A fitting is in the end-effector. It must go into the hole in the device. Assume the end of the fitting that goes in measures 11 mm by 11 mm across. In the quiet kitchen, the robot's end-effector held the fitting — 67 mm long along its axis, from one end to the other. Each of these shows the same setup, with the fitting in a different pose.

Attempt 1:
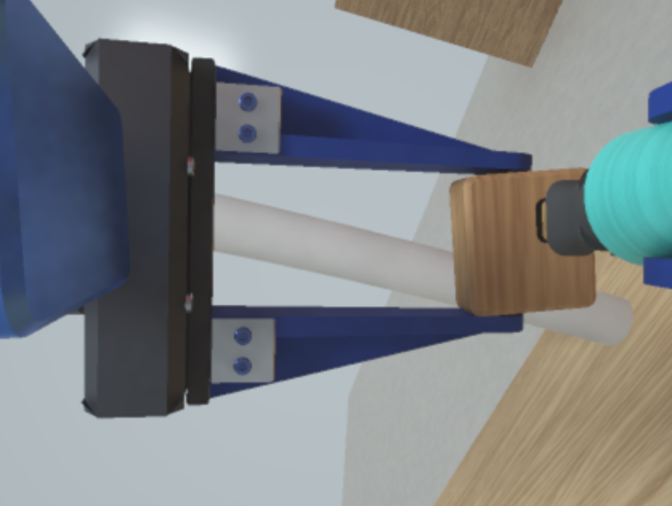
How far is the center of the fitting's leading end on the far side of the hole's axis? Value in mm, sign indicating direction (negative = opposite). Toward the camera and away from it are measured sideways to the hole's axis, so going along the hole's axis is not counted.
-3.2
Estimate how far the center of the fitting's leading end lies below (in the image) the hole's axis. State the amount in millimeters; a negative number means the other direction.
+0.4
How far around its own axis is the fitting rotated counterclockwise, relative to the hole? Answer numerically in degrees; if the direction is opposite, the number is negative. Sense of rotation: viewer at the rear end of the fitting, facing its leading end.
-4
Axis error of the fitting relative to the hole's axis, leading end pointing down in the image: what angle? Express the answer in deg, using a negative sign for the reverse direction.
+7
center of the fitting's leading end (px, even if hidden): (561, 221)

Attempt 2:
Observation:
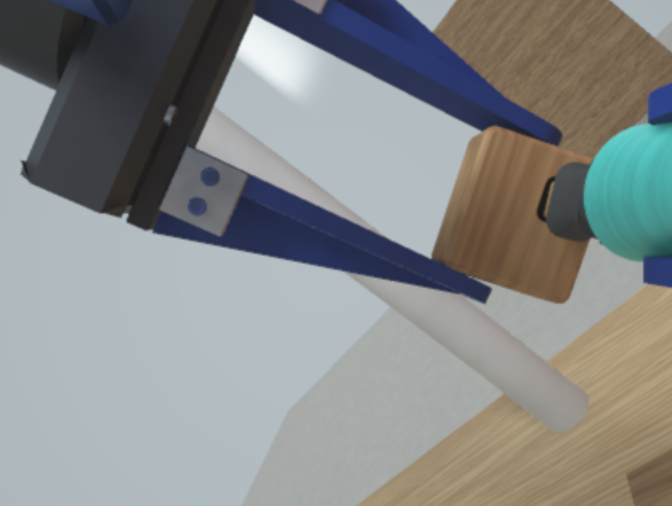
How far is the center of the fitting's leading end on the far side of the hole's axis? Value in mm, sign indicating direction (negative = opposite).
+0.3
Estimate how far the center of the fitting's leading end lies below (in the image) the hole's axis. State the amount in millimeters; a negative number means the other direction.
+0.1
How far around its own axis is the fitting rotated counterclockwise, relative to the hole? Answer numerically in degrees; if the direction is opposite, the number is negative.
+6
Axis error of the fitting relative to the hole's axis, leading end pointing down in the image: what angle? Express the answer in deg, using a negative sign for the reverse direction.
0
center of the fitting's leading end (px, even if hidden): (566, 203)

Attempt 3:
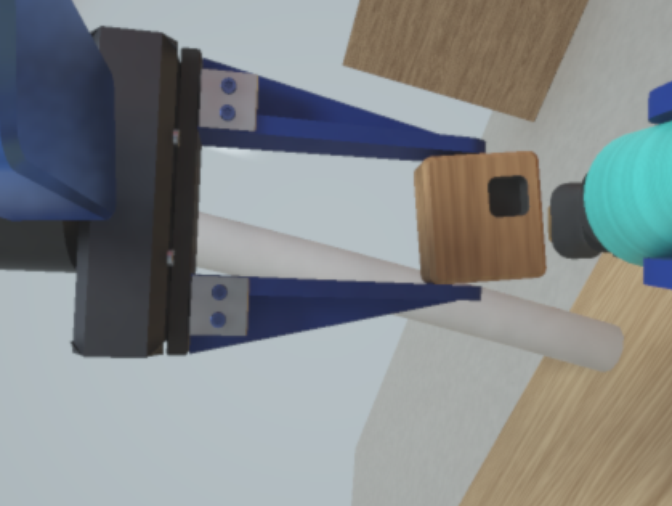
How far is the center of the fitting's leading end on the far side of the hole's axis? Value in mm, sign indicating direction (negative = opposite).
+3.3
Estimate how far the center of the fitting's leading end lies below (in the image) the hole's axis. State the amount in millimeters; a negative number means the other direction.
+12.5
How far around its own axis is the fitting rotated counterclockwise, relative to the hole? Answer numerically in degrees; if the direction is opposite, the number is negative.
-4
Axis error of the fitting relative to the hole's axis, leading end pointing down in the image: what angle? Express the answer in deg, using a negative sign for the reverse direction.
+3
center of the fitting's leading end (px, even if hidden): (567, 224)

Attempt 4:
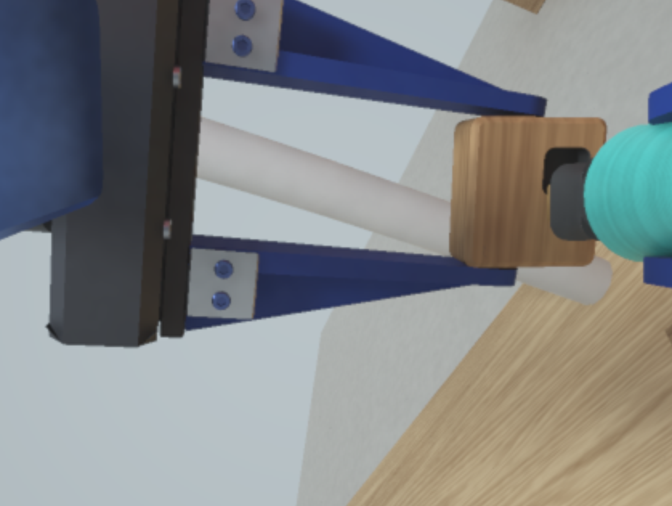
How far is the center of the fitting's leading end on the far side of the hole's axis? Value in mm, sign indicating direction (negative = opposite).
+1.1
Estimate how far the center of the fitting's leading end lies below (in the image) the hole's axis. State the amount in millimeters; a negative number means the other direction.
+8.3
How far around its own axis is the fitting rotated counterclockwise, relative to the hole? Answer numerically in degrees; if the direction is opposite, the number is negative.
0
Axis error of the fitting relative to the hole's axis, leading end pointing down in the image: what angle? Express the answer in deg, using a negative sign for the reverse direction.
+8
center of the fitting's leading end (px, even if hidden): (566, 203)
